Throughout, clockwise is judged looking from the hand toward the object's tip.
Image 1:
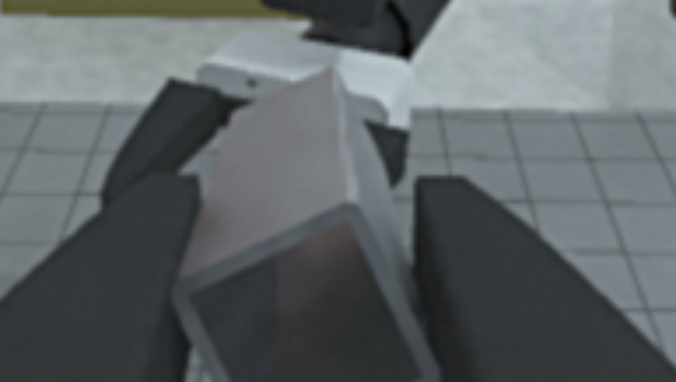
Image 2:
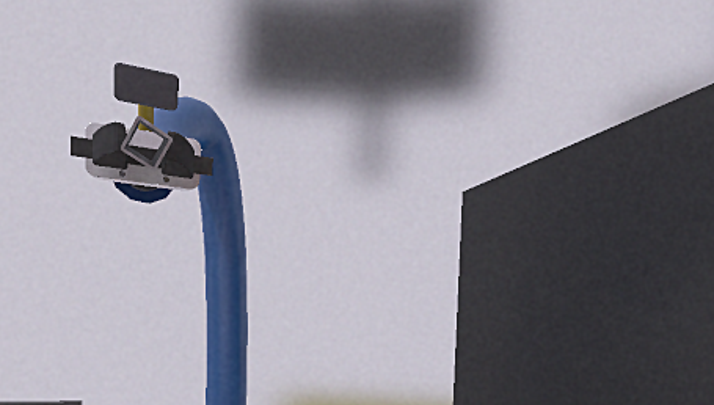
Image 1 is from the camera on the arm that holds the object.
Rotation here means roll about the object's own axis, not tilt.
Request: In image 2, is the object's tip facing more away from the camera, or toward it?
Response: toward

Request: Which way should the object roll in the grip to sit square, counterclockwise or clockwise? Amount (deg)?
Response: clockwise, 25.9°

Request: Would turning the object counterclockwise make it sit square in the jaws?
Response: no
